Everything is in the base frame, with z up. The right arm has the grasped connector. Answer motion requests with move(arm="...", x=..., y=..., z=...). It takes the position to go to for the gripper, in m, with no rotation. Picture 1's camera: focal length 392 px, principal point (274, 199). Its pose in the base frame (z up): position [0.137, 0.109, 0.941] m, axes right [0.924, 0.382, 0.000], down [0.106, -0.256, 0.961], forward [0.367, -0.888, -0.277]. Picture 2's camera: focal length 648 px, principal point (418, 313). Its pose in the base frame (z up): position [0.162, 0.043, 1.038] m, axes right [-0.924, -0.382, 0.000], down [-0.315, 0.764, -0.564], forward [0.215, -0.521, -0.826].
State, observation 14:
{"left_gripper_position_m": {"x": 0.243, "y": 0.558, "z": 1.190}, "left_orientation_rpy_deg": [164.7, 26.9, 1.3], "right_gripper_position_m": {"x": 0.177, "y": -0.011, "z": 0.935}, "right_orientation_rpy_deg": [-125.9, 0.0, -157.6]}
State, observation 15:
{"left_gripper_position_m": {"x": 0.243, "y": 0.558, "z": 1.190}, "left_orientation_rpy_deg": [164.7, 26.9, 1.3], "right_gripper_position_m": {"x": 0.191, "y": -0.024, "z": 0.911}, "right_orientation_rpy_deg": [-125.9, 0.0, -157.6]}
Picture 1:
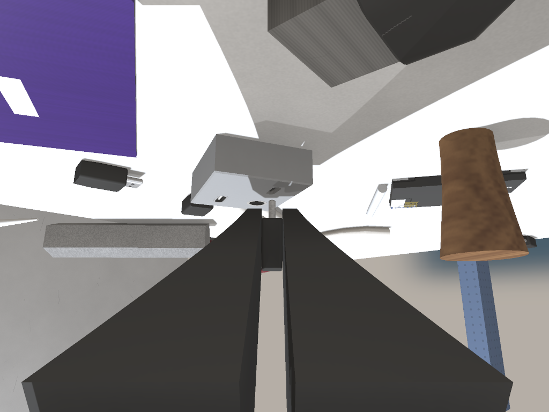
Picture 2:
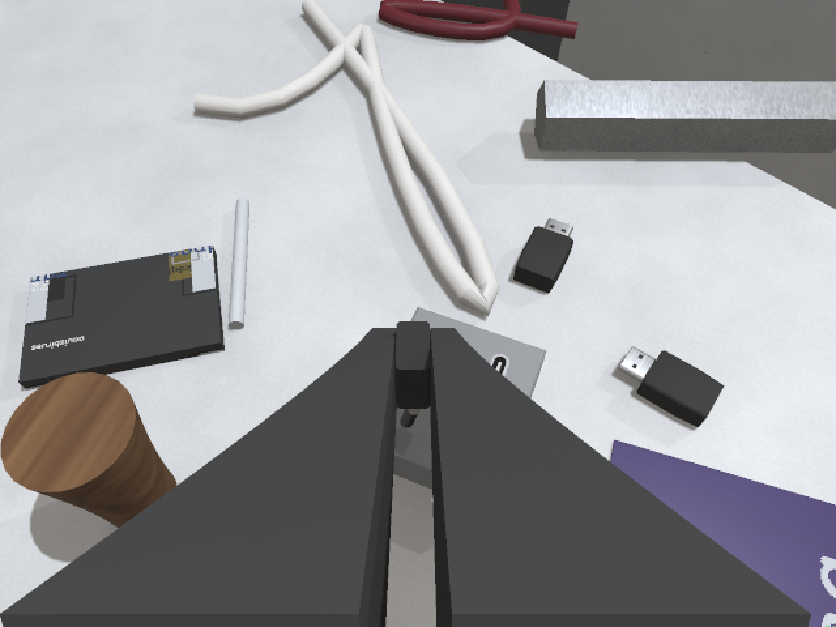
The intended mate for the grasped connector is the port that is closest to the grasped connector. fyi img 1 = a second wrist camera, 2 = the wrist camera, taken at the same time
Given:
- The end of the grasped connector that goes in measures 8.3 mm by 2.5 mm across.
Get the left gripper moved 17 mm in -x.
move(arm="left", x=0.226, y=0.558, z=1.190)
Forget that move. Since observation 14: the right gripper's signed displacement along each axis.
{"x": 0.014, "y": -0.013, "z": -0.024}
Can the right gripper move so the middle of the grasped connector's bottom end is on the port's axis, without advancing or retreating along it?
move(arm="right", x=0.191, y=-0.023, z=0.911)
